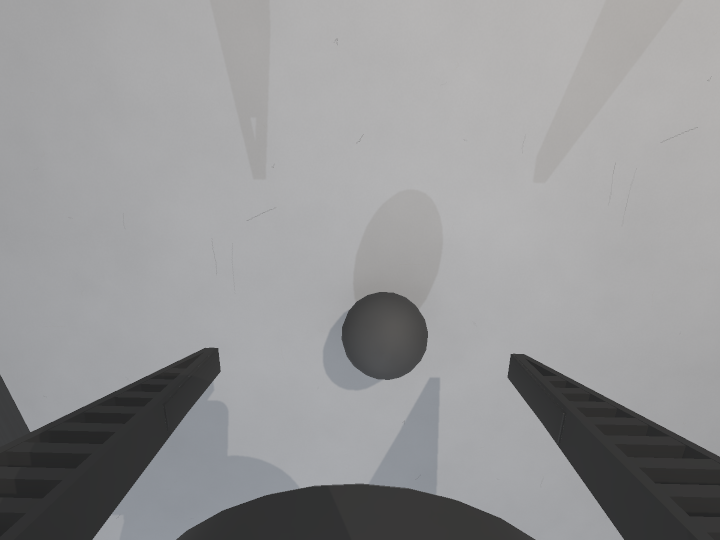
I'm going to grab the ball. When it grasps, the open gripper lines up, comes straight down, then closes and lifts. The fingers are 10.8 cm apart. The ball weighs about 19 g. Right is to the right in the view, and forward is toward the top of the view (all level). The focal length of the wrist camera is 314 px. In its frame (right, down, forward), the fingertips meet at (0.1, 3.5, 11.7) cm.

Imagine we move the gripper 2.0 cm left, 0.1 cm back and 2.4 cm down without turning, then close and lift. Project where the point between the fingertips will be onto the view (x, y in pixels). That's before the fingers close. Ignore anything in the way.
(318, 336)

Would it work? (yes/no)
yes

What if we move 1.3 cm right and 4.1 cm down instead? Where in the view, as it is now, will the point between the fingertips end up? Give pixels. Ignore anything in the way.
(390, 319)
